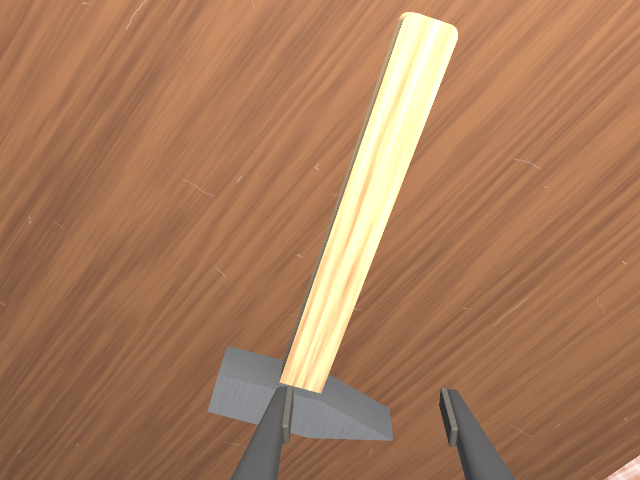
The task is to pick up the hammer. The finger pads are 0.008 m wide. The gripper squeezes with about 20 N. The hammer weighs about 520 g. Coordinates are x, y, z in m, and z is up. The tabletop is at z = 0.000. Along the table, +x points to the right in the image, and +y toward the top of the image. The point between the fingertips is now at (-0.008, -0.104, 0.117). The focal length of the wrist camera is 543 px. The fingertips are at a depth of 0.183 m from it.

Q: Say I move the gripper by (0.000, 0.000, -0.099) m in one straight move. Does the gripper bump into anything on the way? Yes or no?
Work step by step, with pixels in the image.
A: Path of the gripper's tip: (366, 394) to (357, 264)
Height above the table: 0.117 m to 0.018 m
Nothing is in the way.
Answer: No

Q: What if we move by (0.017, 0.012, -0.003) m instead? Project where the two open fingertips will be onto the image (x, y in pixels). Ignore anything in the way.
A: (345, 360) and (494, 362)

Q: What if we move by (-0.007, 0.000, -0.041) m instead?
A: (285, 326) and (406, 327)

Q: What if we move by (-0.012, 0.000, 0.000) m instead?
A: (258, 392) and (403, 395)

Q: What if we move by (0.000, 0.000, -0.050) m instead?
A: (302, 315) and (419, 316)
